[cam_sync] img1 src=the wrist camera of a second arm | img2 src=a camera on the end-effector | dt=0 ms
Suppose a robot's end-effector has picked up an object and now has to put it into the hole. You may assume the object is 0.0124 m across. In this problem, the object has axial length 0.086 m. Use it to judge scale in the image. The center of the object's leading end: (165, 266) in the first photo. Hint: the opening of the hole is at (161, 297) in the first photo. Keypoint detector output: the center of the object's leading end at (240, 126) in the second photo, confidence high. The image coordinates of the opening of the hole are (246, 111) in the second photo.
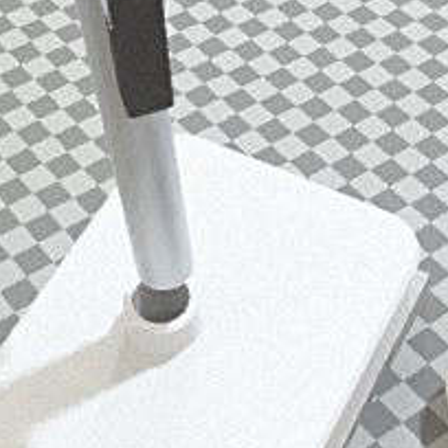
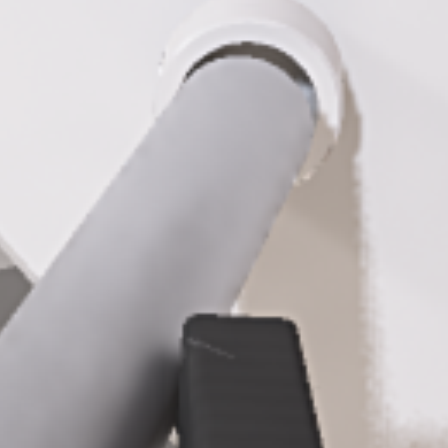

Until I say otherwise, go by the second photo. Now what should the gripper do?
Swing the object's back end 7° right, pivoting on its tip. Shift the object 2.1 mm to the far side. Then guide it straight in.

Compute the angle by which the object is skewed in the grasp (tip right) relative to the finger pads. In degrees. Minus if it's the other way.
+13
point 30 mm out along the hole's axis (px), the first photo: (146, 221)
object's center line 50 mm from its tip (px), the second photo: (110, 341)
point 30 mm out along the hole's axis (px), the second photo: (230, 223)
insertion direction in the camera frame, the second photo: [0.17, -0.38, 0.91]
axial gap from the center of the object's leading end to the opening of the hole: 11.6 mm
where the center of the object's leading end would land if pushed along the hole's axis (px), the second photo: (246, 88)
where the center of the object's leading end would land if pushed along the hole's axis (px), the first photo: (170, 294)
